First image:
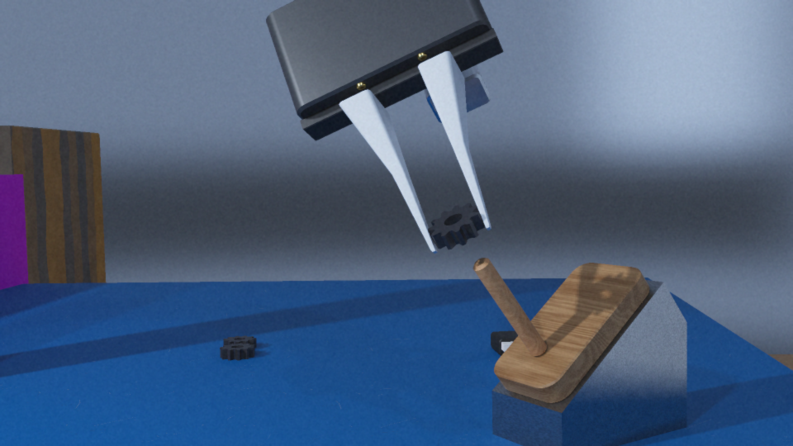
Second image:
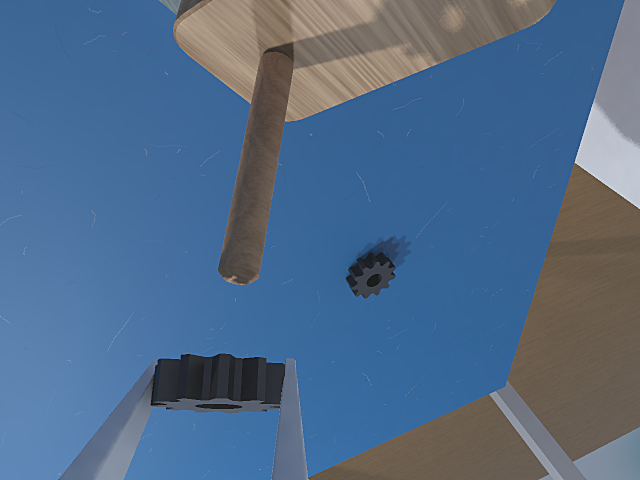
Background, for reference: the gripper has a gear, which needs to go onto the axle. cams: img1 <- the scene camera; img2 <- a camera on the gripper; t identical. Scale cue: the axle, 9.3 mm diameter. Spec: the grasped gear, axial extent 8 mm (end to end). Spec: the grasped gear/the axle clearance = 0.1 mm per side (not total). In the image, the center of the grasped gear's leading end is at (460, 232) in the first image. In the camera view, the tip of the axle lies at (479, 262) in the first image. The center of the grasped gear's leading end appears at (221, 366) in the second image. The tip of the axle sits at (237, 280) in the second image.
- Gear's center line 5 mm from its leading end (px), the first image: (455, 224)
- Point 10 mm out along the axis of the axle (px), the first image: (469, 246)
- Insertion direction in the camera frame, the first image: [0.53, 0.75, 0.38]
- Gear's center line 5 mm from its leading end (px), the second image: (220, 391)
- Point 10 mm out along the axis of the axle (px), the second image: (229, 323)
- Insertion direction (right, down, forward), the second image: [0.11, -0.91, 0.40]
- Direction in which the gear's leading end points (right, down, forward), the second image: [0.00, -0.92, 0.40]
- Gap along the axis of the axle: 1.91 cm
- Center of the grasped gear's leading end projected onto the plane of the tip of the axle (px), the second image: (237, 280)
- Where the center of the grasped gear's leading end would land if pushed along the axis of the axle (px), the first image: (479, 262)
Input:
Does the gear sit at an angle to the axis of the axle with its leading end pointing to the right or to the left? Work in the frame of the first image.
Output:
Left
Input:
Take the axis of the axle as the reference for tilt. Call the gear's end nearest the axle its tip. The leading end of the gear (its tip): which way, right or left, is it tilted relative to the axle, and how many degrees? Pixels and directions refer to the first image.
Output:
Left, 6°
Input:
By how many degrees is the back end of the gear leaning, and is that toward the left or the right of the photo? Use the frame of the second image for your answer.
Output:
6°, toward the right.
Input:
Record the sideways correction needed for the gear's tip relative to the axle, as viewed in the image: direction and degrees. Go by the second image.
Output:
Right, 6°
